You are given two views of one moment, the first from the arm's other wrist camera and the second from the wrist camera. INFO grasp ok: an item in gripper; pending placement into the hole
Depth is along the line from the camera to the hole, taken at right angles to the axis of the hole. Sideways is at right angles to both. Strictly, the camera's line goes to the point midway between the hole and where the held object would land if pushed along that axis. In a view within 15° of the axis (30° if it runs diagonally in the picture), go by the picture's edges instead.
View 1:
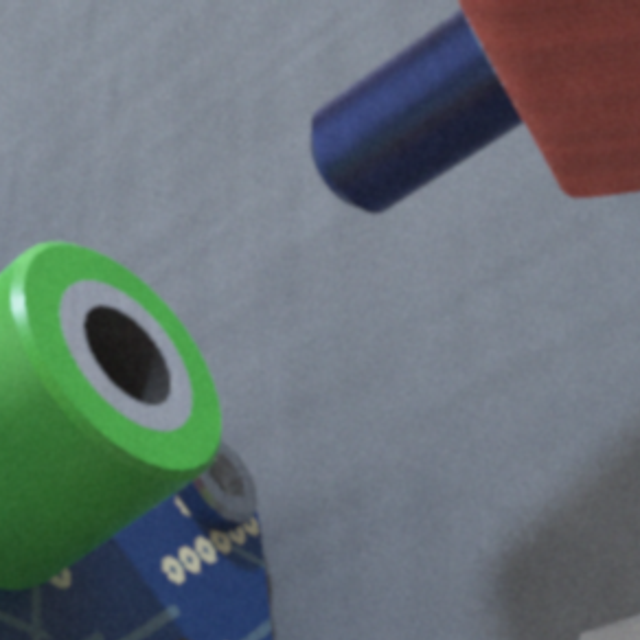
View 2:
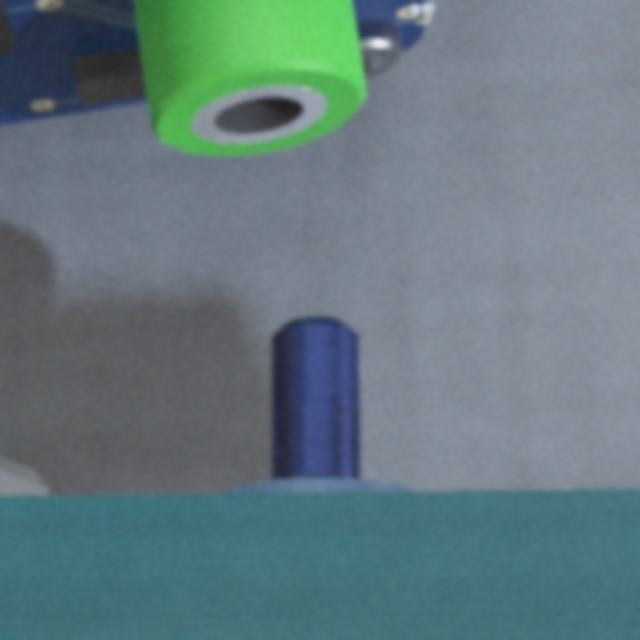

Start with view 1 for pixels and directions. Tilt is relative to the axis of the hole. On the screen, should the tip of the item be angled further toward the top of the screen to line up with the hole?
No
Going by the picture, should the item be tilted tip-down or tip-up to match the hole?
tip-down
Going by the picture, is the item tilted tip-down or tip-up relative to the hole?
tip-up
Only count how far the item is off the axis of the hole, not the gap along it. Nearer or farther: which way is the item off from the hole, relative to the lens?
Farther
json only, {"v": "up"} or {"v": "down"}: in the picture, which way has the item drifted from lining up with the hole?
{"v": "up"}
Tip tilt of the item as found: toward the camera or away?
As found, the tip is tilted 7° away from the camera.
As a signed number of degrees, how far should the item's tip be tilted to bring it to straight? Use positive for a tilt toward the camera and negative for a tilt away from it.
+7°
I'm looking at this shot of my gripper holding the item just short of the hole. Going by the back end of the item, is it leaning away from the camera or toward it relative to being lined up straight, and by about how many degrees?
Toward the camera, 7°
